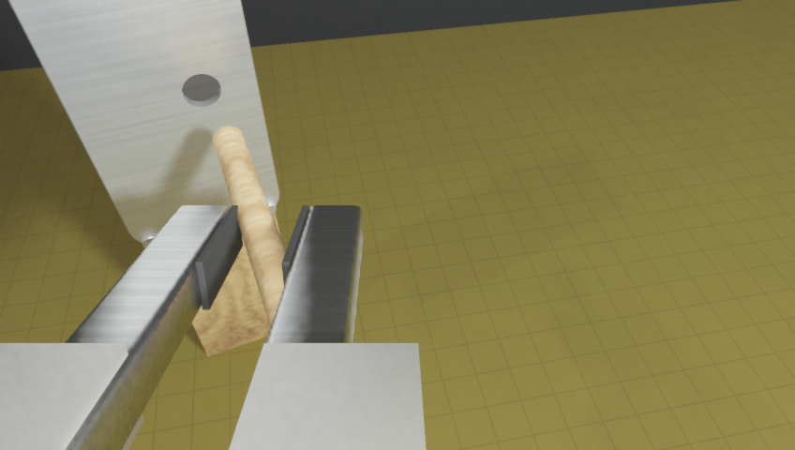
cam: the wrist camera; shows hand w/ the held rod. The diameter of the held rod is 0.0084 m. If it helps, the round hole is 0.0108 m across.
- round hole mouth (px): [201, 90]
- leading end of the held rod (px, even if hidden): [227, 136]
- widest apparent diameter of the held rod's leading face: 26 px
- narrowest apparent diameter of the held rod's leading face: 20 px
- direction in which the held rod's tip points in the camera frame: [-0.38, -0.71, 0.59]
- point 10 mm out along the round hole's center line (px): [208, 110]
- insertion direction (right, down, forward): [-0.38, -0.69, 0.62]
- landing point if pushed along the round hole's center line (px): [217, 107]
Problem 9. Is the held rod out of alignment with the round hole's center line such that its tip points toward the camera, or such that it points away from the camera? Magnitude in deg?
toward, 2°
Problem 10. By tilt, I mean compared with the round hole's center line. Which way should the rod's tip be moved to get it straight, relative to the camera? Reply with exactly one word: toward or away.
away
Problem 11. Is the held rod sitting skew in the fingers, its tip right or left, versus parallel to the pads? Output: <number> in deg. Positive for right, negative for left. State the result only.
-22
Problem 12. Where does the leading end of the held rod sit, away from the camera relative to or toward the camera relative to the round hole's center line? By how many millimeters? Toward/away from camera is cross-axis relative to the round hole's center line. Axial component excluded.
away, 6.6 mm
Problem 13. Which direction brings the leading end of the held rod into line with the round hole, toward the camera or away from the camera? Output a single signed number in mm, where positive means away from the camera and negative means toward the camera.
-6.6
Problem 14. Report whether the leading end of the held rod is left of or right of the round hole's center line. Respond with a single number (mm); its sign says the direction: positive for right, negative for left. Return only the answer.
2.7
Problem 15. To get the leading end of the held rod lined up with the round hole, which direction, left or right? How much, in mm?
left, 2.7 mm
